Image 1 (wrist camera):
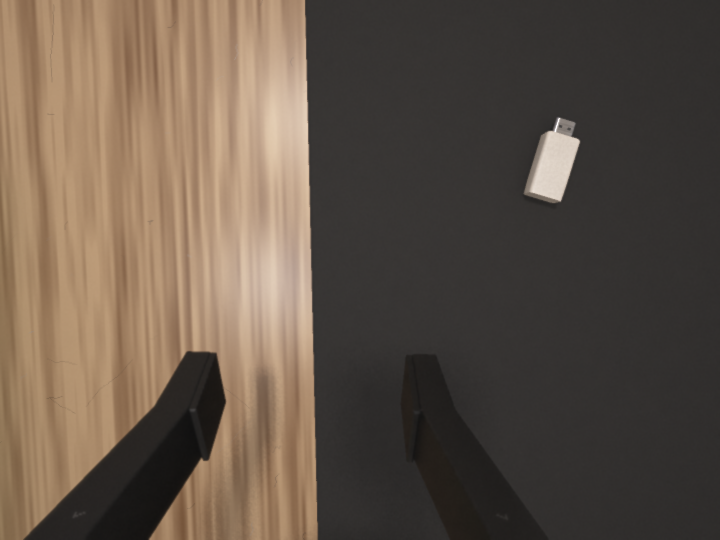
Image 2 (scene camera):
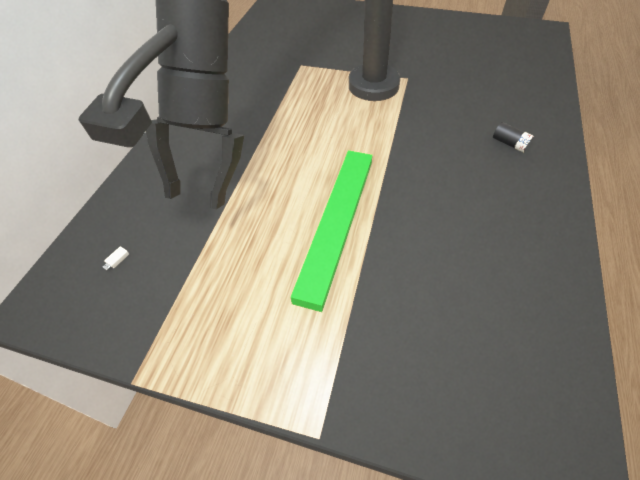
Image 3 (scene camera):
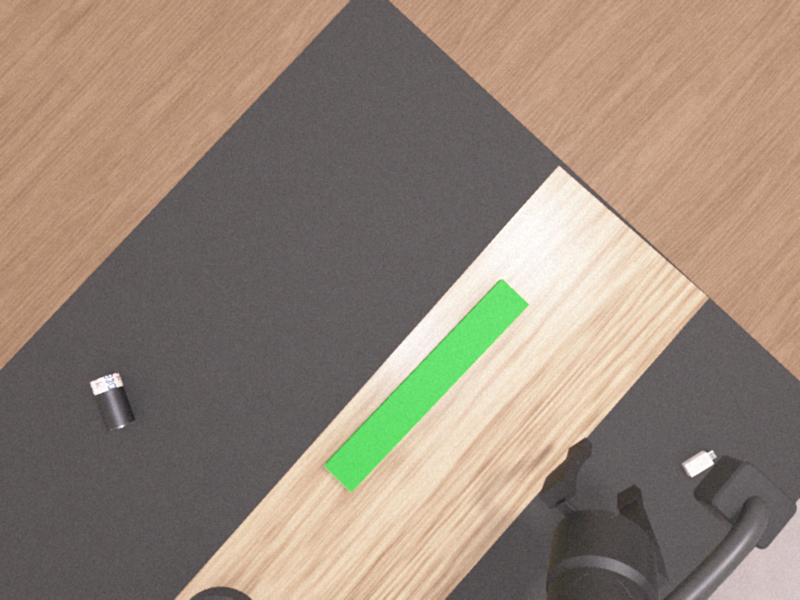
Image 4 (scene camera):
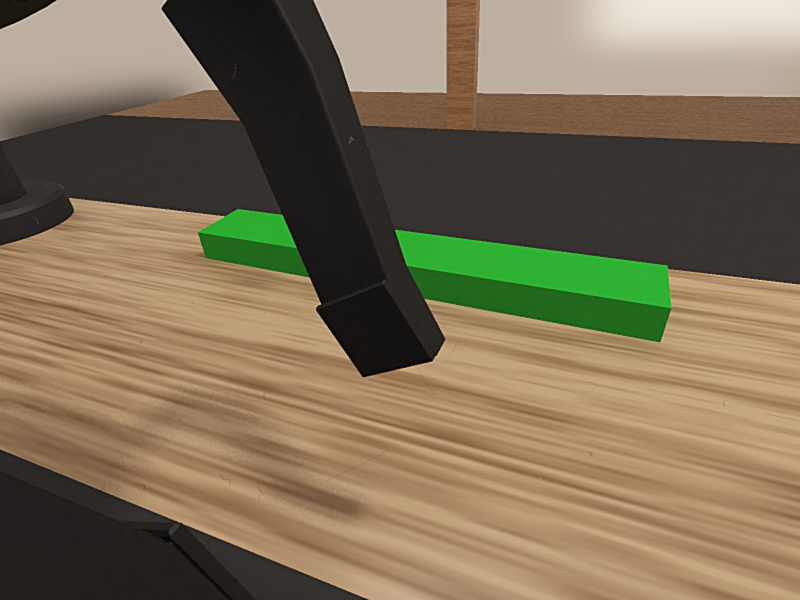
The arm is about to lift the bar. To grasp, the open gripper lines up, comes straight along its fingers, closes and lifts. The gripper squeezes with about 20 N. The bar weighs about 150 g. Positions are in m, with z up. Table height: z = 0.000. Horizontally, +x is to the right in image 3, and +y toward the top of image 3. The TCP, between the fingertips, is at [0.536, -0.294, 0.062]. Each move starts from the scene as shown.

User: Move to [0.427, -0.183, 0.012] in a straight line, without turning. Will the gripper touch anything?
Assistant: Yes

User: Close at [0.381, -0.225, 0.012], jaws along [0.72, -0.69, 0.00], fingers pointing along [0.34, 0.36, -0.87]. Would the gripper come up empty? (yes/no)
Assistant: no

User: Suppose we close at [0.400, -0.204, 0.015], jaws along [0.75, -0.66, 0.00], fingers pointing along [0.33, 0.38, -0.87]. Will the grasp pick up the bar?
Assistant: Yes
